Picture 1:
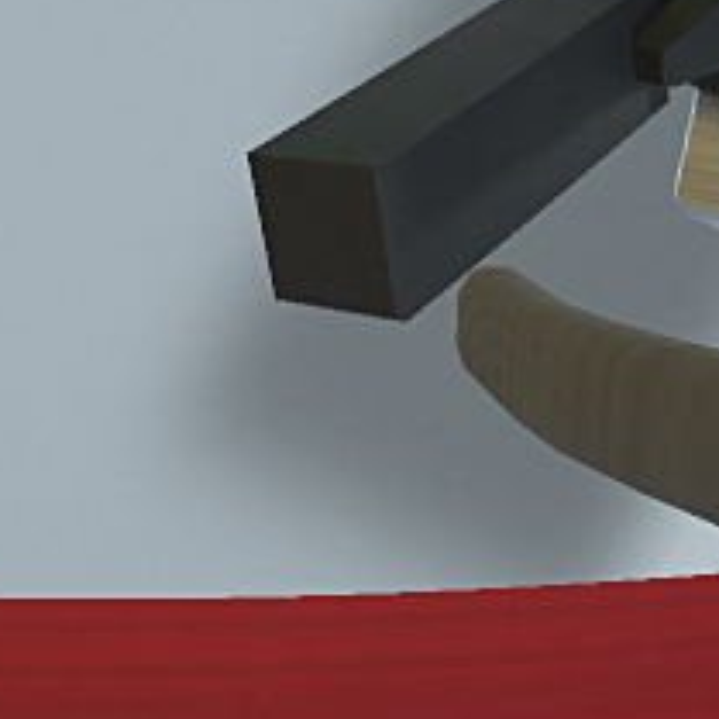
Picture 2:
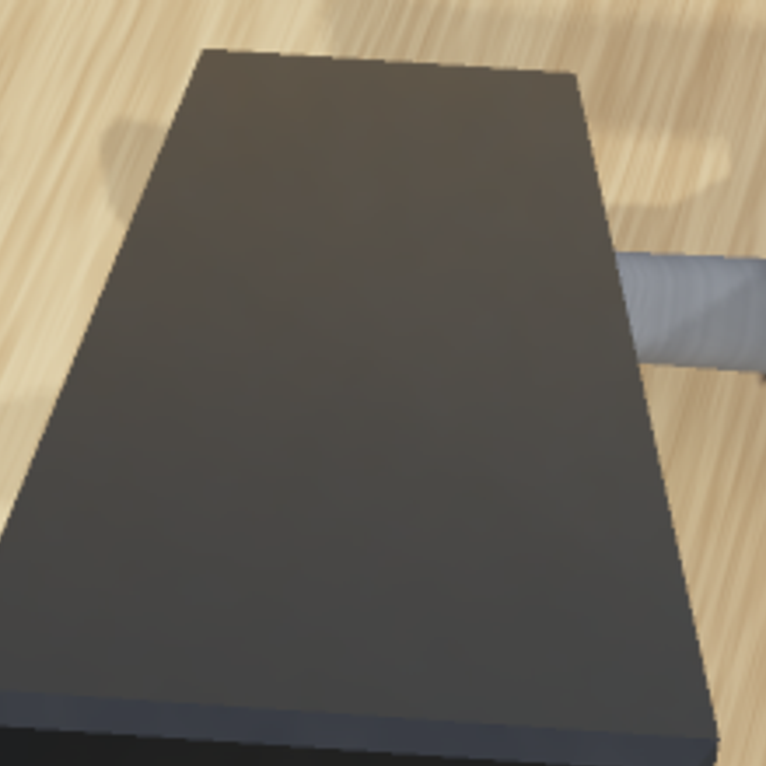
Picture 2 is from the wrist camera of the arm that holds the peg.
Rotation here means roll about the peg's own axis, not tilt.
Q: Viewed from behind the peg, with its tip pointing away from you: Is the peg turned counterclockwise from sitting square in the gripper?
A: no
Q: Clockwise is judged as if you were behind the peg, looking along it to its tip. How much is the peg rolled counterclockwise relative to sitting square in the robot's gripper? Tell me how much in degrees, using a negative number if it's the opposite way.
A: -3.8
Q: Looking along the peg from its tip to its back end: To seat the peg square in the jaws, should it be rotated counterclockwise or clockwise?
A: clockwise
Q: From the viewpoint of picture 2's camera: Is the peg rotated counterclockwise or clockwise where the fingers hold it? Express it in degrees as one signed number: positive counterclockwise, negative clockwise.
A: -3.8
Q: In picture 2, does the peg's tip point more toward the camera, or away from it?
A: away
